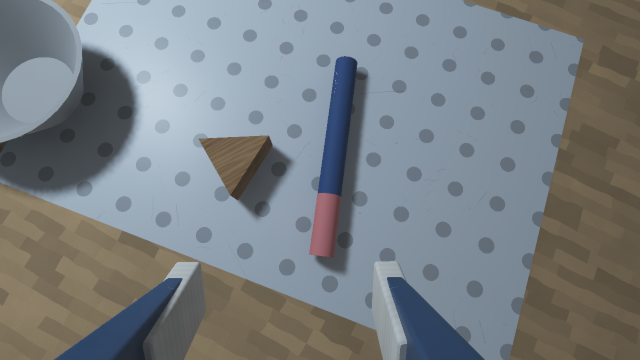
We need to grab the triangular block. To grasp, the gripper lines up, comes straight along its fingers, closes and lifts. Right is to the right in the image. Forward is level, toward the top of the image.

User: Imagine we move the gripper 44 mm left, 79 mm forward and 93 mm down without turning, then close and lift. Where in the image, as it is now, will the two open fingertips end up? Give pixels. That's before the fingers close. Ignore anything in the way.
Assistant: (190, 149) and (280, 149)

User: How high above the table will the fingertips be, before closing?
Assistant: 19 mm

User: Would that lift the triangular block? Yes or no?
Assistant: No
